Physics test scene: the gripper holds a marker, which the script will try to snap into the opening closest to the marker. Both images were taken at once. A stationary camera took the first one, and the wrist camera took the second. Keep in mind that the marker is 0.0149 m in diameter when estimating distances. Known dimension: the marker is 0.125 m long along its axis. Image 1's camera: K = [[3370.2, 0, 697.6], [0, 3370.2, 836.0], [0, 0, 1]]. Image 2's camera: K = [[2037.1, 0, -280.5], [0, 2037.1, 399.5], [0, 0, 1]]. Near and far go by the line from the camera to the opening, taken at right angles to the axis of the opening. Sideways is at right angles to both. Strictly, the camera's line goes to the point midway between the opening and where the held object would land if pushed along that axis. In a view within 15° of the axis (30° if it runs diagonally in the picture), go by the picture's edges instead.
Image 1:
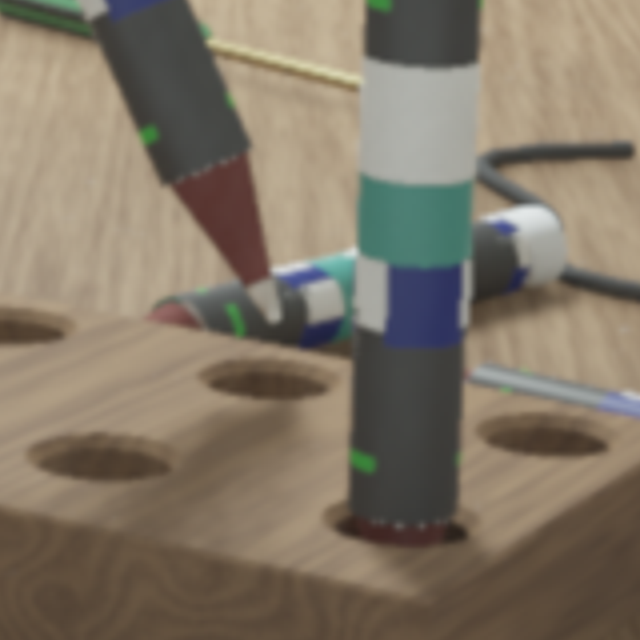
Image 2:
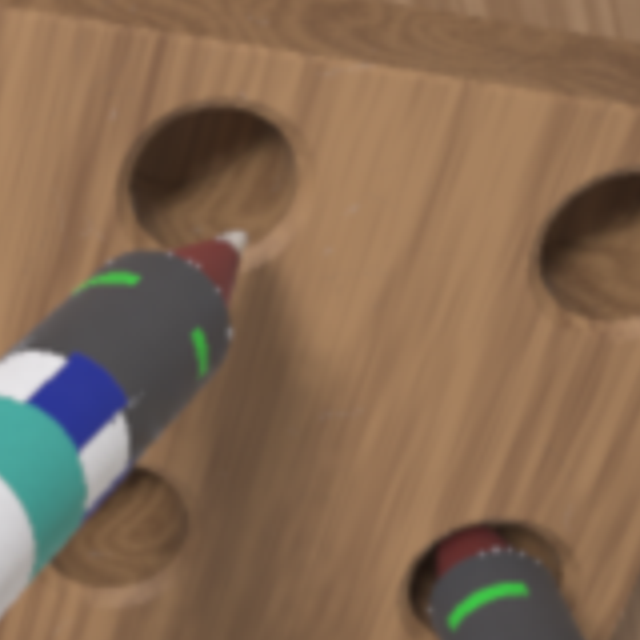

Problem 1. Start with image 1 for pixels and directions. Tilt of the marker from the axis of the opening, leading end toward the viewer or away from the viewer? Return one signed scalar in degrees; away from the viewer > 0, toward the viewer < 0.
-13

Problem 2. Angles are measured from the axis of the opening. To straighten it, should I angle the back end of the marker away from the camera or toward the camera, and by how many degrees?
Toward the camera, 13 degrees

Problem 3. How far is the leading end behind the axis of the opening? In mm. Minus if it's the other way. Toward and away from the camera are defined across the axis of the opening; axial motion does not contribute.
-1.6
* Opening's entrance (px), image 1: (269,378)
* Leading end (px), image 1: (275,320)
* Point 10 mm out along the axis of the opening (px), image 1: (271,313)
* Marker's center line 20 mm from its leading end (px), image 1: (219,194)
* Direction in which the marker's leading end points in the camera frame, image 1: [0.38, 0.89, 0.23]
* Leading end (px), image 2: (239,238)
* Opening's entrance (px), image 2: (215,190)
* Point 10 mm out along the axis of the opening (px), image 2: (229,229)
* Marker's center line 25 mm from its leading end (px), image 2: (152,326)
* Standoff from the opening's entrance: 9.4 mm
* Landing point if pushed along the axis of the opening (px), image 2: (225,200)
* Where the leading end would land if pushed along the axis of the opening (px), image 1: (274,382)
